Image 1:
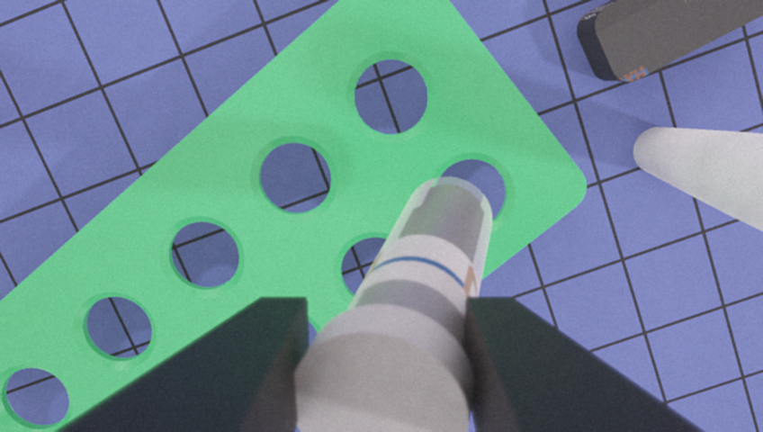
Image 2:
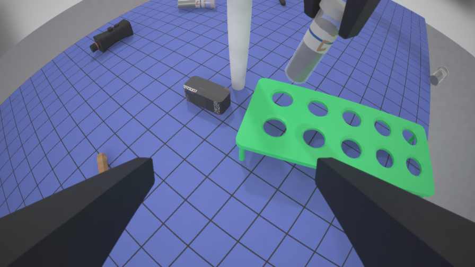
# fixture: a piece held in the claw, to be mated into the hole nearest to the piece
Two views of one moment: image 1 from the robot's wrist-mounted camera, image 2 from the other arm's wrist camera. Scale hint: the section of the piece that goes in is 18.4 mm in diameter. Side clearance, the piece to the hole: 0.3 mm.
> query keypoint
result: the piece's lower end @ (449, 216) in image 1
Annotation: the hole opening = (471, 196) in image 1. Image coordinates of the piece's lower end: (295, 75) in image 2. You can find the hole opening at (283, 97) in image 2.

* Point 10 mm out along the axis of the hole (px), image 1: (476, 203)
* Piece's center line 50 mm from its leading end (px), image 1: (403, 340)
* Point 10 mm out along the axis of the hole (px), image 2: (284, 89)
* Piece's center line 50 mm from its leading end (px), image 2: (327, 24)
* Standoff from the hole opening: 32.0 mm
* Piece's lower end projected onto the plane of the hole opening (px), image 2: (287, 103)
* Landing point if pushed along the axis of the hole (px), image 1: (439, 191)

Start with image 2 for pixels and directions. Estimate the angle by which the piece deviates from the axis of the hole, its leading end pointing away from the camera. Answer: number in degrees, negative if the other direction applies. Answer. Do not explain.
1

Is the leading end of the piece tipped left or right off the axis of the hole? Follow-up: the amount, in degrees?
Left, 15°

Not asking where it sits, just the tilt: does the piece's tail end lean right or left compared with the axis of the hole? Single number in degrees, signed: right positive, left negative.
15

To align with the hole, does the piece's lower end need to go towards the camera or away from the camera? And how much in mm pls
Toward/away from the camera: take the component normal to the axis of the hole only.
Away, 6.5 mm

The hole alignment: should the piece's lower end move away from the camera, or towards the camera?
Away

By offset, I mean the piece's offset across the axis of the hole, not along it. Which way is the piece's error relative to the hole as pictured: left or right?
Right
